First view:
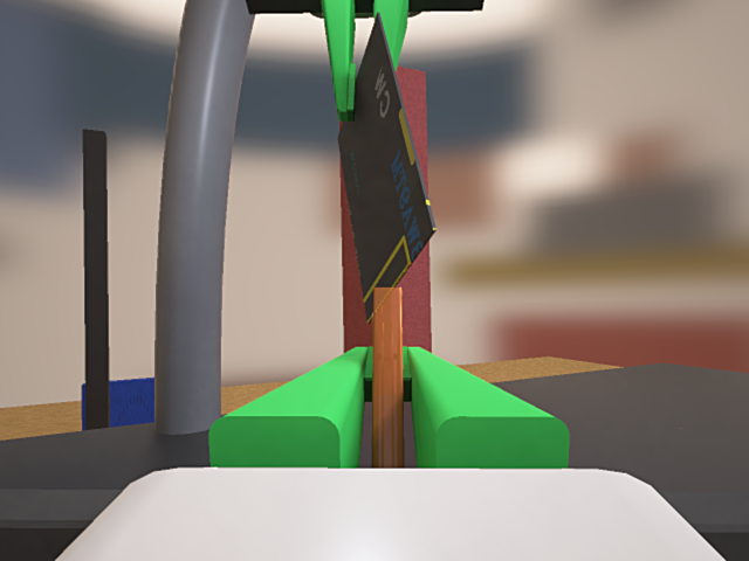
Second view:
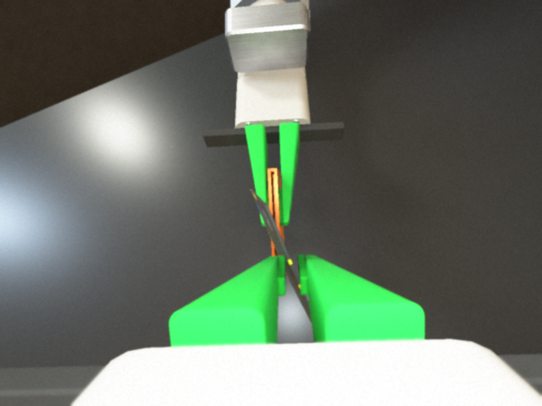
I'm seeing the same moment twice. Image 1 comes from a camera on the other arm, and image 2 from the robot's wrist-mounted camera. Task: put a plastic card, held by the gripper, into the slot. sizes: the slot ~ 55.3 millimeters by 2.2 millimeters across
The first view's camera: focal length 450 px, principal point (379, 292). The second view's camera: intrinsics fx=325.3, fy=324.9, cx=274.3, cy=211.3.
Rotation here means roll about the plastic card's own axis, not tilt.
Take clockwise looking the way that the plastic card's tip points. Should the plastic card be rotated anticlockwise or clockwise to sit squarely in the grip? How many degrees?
20° clockwise
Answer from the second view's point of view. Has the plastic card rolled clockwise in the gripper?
No
